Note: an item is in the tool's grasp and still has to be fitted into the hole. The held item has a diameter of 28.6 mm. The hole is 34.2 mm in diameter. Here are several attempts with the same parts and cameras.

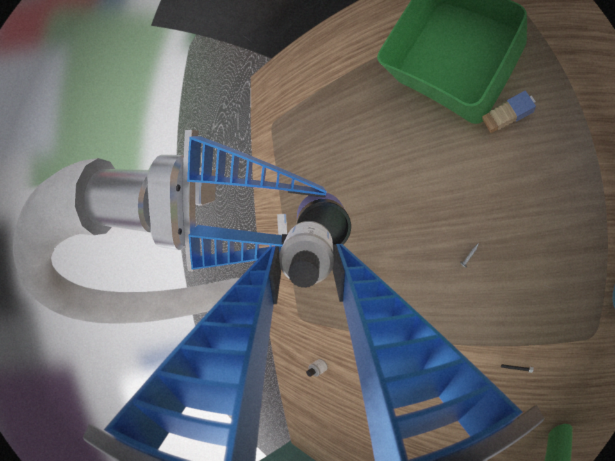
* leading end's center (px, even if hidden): (309, 242)
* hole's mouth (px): (324, 228)

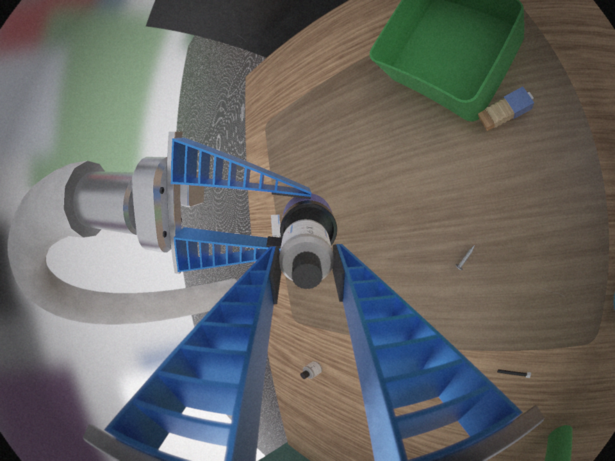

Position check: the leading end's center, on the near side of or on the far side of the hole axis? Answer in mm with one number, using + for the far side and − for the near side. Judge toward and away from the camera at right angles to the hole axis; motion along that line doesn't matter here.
-0.1
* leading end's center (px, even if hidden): (305, 240)
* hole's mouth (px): (308, 231)
